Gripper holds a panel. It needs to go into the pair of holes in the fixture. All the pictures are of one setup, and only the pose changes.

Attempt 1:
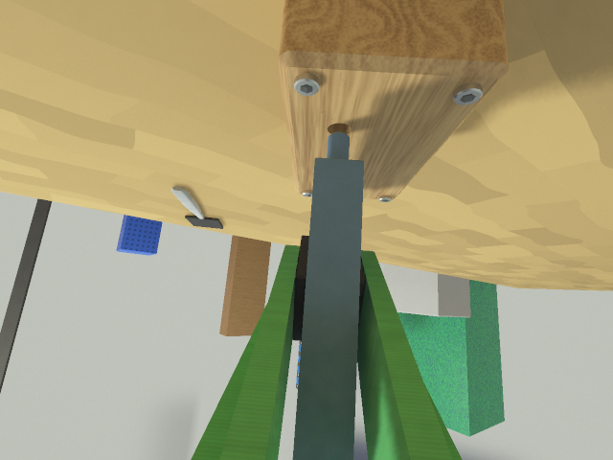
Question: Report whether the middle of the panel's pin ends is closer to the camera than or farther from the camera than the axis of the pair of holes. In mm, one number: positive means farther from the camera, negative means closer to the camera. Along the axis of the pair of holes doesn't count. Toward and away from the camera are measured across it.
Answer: 0.0
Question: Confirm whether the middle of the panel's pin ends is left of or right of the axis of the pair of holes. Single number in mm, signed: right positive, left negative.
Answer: 0.0
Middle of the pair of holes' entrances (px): (333, 164)
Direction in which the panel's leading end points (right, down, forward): [0.07, -0.97, 0.22]

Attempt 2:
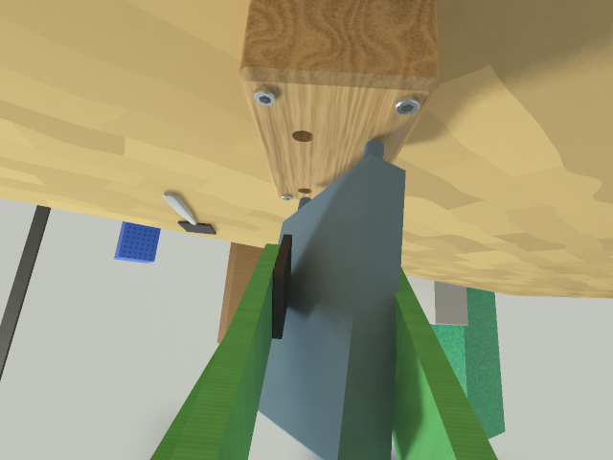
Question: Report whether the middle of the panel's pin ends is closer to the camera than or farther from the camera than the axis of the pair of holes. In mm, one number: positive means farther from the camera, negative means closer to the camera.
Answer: -1.6
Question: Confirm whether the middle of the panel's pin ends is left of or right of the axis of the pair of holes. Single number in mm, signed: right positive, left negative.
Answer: 10.0
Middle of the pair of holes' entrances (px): (304, 168)
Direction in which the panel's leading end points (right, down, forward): [0.17, -0.90, 0.39]
